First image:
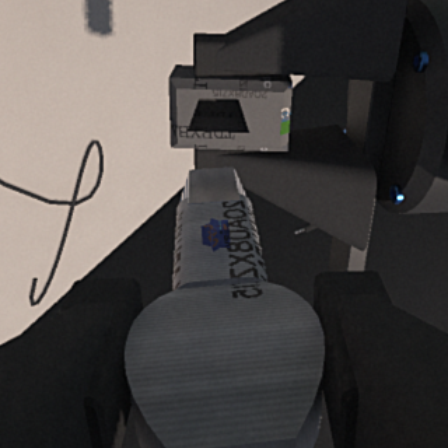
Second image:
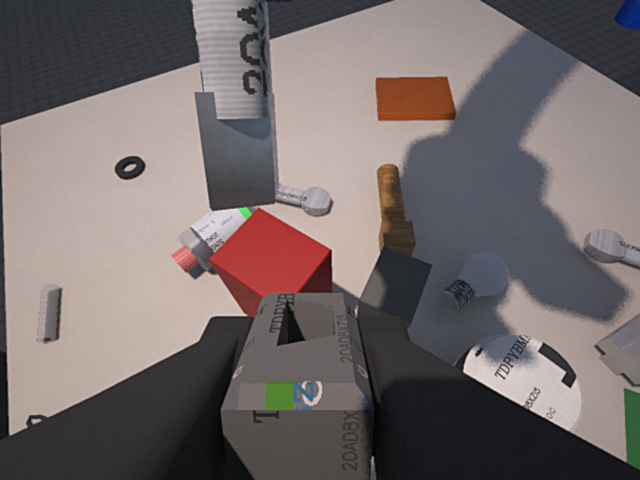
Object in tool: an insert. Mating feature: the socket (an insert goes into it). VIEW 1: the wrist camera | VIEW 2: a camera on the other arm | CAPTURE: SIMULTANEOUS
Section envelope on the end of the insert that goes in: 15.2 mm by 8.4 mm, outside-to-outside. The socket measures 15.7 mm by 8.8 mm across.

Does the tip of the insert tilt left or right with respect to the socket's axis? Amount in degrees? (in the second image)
right, 1 degree
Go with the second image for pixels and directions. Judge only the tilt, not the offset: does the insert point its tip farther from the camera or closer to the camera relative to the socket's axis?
farther
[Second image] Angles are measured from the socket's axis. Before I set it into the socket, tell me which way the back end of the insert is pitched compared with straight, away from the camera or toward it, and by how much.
Toward the camera by 5°
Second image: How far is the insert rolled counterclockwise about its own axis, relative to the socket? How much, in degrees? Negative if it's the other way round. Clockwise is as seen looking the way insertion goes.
4
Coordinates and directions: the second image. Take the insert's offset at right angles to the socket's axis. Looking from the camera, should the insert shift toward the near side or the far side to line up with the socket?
Near side
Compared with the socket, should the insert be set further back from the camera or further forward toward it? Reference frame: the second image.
Further forward
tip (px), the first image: (212, 185)
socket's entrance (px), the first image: (218, 115)
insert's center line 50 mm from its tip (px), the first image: (227, 378)
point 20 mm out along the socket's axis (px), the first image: (214, 146)
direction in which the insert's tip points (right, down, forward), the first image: [-0.11, -0.41, 0.91]
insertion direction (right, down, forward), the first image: [-0.02, -0.40, 0.92]
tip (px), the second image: (250, 196)
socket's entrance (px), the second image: (308, 319)
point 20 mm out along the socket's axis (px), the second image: (306, 202)
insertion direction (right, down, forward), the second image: [0.01, 0.96, 0.29]
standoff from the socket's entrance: 20.8 mm
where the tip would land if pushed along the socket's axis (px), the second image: (257, 318)
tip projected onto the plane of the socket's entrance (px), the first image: (217, 147)
